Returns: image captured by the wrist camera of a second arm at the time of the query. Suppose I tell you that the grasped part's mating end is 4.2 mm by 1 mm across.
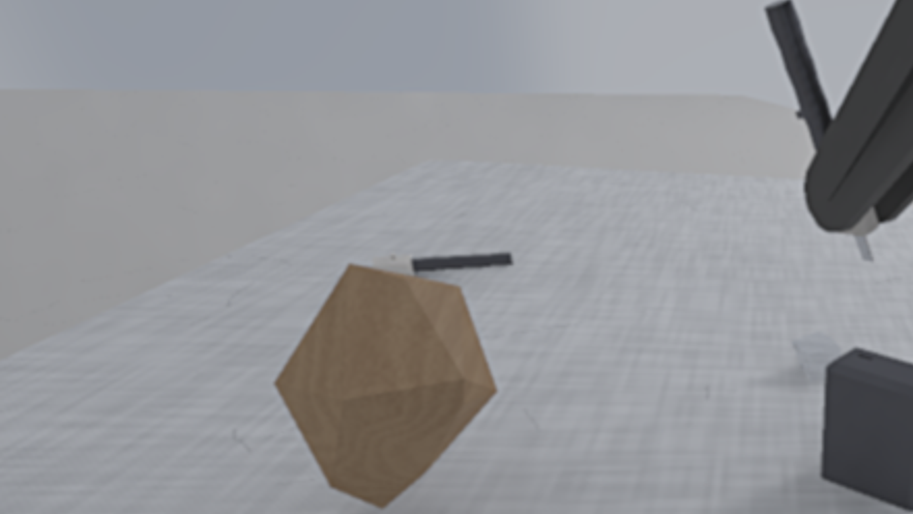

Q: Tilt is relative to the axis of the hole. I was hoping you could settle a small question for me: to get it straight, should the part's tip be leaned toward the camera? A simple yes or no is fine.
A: Yes
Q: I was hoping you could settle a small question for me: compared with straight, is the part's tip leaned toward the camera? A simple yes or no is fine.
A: No
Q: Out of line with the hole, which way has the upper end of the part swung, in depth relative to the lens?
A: Toward the lens
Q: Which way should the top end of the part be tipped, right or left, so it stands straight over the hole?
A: It should be tipped right.
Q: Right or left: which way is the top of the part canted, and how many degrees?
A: Left, 22 degrees
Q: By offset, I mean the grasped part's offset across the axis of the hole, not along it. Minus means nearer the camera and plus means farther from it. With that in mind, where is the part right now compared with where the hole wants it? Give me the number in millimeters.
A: +9 mm
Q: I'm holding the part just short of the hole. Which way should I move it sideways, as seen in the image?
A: Right.
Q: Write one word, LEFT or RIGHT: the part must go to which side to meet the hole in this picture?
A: RIGHT
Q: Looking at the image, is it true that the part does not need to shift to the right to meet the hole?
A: No
